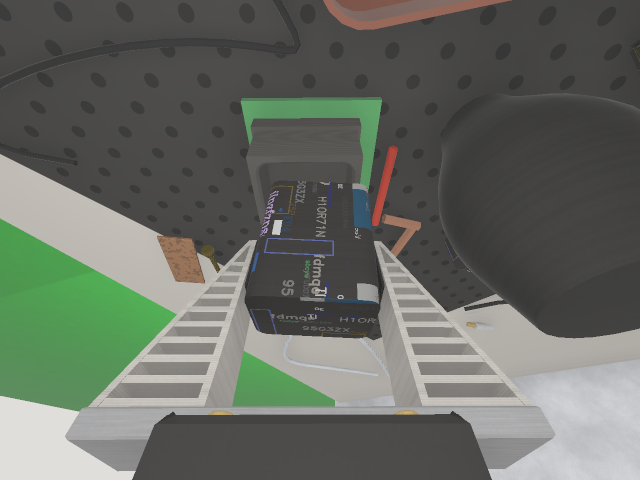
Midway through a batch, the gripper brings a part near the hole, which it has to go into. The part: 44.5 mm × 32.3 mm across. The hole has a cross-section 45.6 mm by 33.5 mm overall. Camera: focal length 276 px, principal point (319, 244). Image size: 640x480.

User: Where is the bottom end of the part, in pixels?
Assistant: (319, 208)

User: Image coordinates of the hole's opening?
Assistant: (306, 193)

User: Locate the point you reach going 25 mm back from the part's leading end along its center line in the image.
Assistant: (316, 249)

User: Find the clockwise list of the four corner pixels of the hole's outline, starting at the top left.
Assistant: (256, 165), (353, 164), (348, 217), (266, 218)

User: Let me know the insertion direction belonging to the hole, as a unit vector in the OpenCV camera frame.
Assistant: [-0.01, -0.73, 0.68]

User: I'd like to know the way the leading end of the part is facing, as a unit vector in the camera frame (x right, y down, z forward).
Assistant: [0.04, -0.78, 0.63]

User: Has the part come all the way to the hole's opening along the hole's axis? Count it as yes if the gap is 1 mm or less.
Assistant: no

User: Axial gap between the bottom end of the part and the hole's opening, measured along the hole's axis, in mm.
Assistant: 11.7 mm

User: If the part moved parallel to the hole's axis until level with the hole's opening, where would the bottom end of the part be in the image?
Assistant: (319, 193)

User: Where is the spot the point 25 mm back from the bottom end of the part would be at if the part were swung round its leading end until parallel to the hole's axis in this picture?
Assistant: (319, 246)

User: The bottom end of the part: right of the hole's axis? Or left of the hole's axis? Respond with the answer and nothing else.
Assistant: right

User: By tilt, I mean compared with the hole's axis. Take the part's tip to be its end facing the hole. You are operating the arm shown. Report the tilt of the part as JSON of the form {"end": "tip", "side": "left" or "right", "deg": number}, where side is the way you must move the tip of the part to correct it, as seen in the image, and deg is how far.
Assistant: {"end": "tip", "side": "left", "deg": 3}

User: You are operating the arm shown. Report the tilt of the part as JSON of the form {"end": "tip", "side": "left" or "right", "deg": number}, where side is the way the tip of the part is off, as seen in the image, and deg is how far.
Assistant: {"end": "tip", "side": "right", "deg": 3}

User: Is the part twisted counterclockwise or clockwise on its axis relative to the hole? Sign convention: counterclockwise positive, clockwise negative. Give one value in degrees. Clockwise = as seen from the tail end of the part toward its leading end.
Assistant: -1

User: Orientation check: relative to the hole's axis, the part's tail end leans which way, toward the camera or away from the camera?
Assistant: away

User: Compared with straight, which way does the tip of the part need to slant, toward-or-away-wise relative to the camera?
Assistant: Away from the camera

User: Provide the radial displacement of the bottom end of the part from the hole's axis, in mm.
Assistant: 6.6 mm
